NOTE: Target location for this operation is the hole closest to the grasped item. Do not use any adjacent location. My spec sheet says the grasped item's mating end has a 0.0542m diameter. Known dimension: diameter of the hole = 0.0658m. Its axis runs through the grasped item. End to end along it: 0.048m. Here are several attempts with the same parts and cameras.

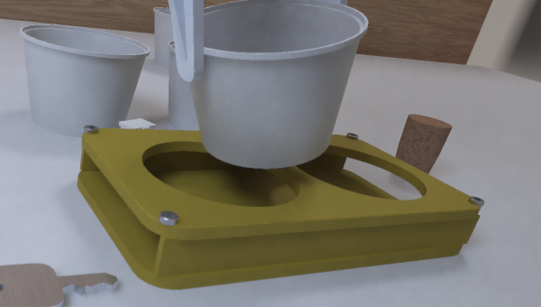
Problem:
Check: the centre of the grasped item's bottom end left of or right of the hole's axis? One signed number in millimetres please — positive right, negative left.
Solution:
14.5
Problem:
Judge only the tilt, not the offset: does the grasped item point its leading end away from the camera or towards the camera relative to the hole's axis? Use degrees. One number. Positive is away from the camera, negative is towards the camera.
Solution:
11.6
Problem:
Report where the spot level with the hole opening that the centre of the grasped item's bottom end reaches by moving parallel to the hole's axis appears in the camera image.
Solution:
[257, 163]
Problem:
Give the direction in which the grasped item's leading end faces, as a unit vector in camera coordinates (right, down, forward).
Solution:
[0.08, 0.81, 0.58]

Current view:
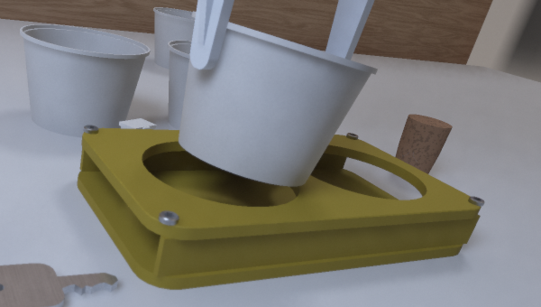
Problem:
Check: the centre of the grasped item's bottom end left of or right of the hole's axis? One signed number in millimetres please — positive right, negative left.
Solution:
7.3
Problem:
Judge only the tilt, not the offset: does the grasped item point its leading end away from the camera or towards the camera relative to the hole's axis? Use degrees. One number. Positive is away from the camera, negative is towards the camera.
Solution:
-6.1
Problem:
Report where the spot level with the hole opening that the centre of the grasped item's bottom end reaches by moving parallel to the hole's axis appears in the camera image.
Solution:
[238, 172]
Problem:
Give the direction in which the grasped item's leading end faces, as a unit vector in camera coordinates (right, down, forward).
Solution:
[-0.28, 0.89, 0.35]

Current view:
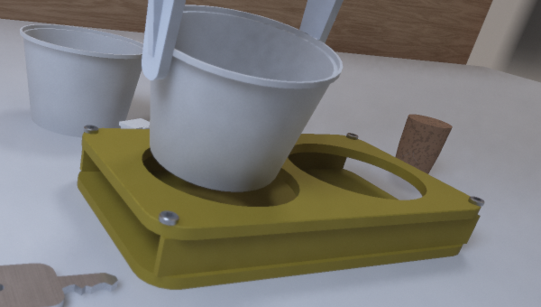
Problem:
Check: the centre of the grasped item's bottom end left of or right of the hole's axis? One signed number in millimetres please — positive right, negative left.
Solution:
-4.2
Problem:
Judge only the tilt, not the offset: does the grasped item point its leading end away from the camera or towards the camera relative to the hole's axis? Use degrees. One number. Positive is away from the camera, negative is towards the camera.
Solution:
10.0
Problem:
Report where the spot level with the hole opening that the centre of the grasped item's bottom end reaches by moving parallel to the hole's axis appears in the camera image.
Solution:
[211, 164]
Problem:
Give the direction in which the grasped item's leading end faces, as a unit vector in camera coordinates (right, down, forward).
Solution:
[-0.18, 0.78, 0.59]

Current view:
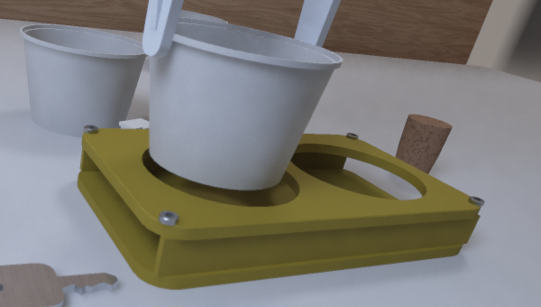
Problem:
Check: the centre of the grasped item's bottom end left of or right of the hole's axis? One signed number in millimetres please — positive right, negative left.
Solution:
-3.0
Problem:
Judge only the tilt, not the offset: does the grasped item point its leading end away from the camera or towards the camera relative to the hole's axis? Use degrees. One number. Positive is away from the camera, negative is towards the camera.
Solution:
0.1
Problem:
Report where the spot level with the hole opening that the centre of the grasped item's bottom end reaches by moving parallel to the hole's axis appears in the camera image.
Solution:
[213, 171]
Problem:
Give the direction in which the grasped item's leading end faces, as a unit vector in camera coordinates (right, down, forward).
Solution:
[-0.18, 0.88, 0.44]

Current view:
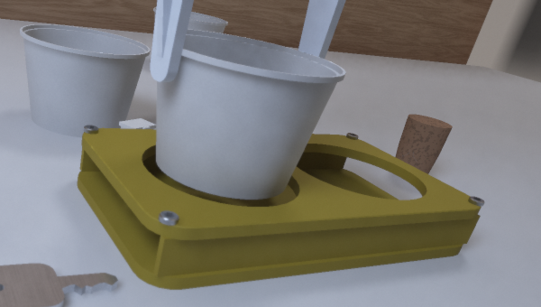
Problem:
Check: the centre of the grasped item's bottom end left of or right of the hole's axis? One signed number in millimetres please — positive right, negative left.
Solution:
0.0
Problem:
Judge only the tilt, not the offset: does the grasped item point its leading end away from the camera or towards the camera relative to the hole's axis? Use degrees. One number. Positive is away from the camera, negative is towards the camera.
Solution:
0.0
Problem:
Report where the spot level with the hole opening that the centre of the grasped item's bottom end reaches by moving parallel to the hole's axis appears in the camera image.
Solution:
[220, 170]
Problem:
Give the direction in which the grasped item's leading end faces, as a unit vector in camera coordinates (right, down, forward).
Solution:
[-0.17, 0.88, 0.44]

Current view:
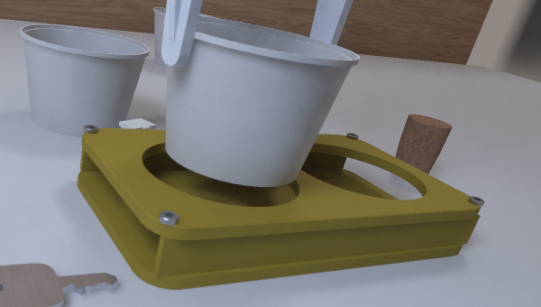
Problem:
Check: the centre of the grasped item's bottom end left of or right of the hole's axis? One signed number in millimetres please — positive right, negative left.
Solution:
3.0
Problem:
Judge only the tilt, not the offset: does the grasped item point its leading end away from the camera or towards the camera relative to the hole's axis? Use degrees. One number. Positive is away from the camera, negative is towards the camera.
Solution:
-0.3
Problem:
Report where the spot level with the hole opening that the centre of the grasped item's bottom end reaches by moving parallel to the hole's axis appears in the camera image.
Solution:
[227, 172]
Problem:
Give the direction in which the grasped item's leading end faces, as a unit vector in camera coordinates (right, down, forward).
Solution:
[-0.17, 0.88, 0.44]

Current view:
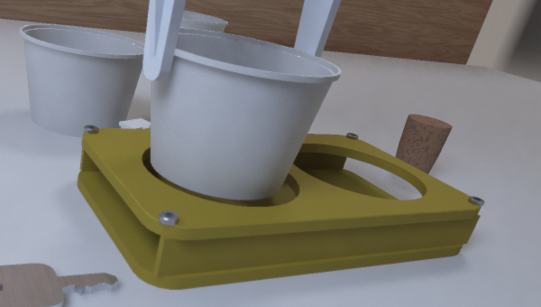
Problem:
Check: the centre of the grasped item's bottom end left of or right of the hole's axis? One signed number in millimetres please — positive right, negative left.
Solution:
-2.0
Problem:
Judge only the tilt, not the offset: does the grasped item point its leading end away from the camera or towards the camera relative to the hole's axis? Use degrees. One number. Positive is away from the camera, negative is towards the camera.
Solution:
0.5
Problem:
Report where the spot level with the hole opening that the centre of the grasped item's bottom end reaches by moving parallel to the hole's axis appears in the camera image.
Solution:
[215, 170]
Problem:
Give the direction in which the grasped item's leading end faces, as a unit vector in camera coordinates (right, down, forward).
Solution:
[-0.17, 0.88, 0.45]

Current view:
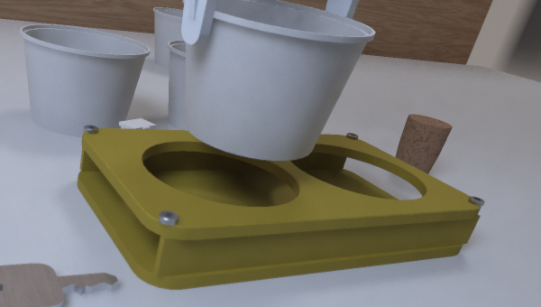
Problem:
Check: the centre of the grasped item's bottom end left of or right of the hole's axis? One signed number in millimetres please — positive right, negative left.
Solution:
7.3
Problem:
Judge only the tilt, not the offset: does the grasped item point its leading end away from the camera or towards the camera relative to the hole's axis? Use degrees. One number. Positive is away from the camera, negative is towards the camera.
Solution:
3.5
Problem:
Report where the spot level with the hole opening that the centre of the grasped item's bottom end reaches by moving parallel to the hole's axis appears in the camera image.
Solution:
[240, 165]
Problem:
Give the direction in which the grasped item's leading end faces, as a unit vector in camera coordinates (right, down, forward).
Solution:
[-0.16, 0.86, 0.49]
